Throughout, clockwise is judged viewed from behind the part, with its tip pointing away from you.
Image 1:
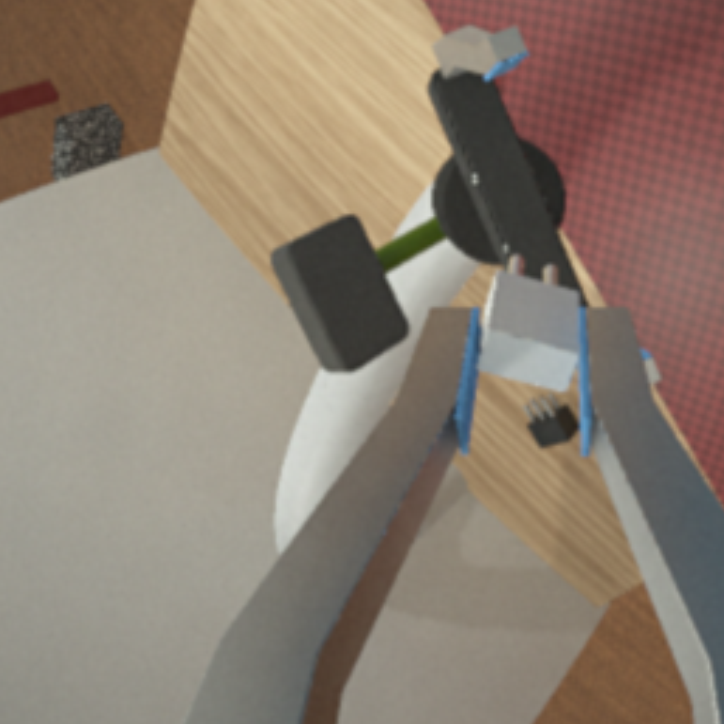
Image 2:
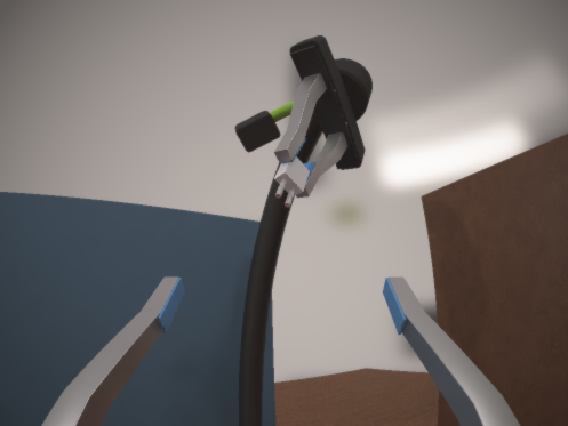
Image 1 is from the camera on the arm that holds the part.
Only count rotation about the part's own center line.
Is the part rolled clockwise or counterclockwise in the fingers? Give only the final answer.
clockwise
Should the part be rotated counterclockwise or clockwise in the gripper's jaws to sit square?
counterclockwise
